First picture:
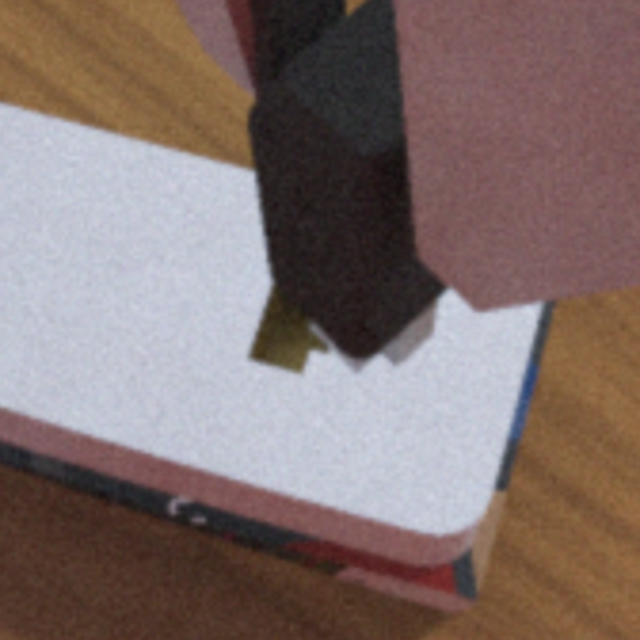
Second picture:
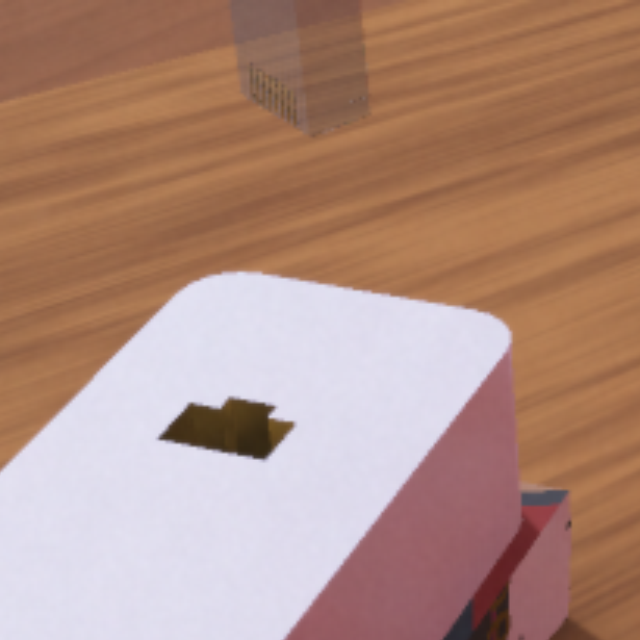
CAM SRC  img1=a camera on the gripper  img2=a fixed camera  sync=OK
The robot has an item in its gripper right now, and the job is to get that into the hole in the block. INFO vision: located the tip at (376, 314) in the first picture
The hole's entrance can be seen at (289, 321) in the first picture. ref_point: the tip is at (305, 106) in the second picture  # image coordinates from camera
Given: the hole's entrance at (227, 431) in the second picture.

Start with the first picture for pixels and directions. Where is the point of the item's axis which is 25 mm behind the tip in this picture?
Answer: (380, 215)
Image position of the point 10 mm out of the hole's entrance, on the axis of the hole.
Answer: (285, 293)
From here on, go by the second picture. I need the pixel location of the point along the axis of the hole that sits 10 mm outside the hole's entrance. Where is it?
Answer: (213, 342)
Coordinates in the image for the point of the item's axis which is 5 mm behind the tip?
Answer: (299, 55)
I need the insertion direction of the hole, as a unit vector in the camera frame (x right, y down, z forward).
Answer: [0.04, 0.76, 0.65]
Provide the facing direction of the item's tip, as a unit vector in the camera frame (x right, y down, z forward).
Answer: [0.04, 0.76, 0.65]
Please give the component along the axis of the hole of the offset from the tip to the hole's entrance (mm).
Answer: 29
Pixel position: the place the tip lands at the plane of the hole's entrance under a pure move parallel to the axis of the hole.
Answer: (337, 378)
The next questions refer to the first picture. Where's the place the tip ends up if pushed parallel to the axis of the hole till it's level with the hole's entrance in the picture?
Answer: (372, 395)
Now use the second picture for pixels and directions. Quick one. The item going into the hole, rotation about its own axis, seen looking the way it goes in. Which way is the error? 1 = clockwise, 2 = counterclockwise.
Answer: 1
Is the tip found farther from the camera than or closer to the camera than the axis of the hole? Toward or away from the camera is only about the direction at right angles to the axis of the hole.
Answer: Farther
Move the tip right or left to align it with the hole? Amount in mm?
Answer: 11 mm left
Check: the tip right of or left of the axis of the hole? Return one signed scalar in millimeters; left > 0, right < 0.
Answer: -11
